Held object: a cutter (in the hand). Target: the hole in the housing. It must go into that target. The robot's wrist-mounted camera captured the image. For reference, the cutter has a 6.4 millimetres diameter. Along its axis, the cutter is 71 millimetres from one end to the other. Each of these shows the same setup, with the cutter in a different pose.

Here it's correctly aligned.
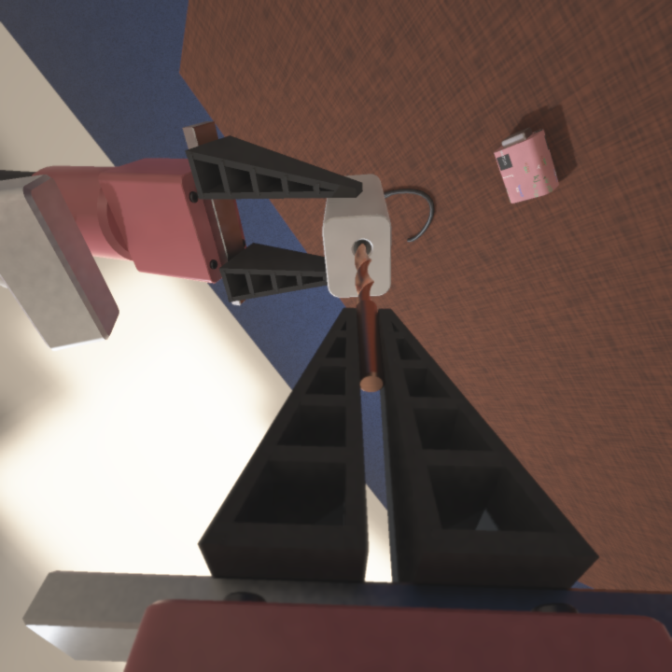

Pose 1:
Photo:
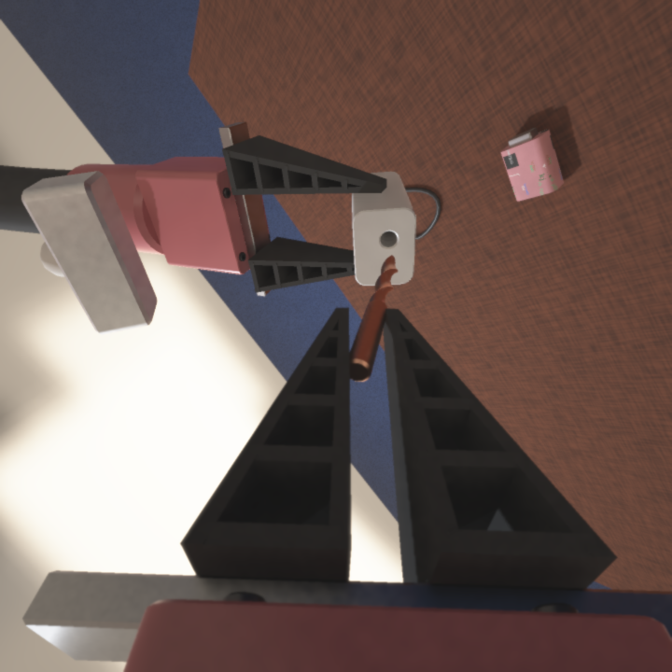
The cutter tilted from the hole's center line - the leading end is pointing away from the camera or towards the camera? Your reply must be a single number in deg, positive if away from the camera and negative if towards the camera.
9
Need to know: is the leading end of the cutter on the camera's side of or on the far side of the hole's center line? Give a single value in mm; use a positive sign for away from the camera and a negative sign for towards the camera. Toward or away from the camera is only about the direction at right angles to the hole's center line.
2.0
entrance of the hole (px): [388, 239]
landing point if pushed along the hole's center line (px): [388, 244]
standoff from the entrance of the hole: 17.2 mm

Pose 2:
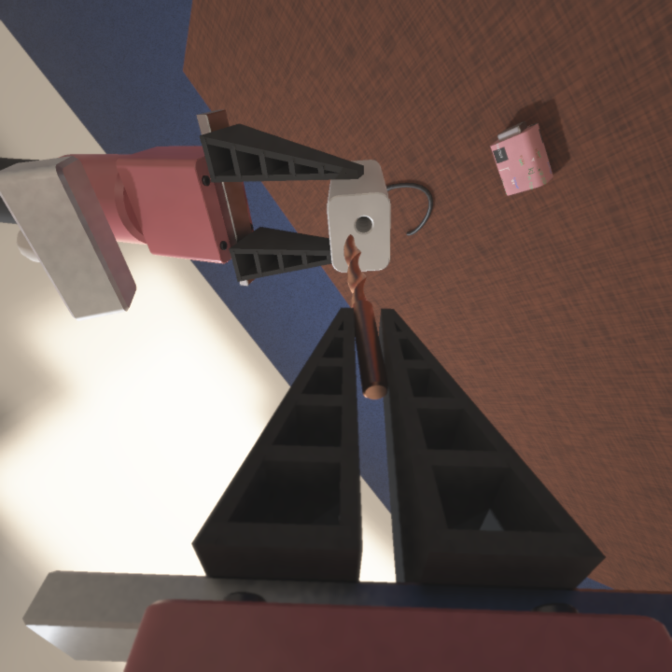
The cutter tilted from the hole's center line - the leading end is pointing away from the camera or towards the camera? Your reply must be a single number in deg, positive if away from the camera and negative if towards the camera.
-6
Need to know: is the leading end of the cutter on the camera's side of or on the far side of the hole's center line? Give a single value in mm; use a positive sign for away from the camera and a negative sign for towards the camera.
-1.7
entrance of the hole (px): [363, 225]
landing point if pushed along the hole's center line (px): [350, 222]
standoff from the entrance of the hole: 20.5 mm

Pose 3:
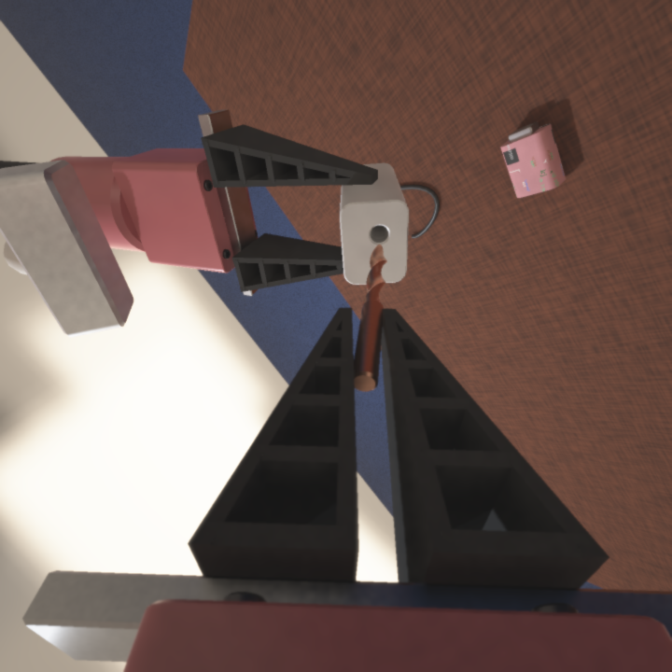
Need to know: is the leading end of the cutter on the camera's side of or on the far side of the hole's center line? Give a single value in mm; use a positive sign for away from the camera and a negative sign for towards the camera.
4.1
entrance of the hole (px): [379, 234]
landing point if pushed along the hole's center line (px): [378, 245]
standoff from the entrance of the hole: 6.4 mm

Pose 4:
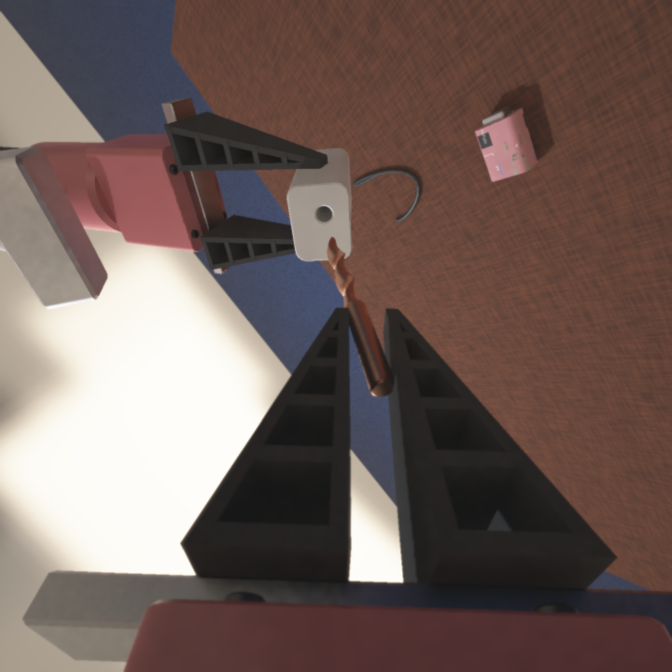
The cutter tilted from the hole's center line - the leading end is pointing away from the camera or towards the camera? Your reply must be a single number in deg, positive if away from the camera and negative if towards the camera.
-1
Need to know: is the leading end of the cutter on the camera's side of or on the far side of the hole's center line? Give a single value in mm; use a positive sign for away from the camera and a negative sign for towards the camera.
0.5
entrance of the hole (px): [324, 214]
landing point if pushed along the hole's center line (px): [334, 217]
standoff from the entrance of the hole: 26.3 mm
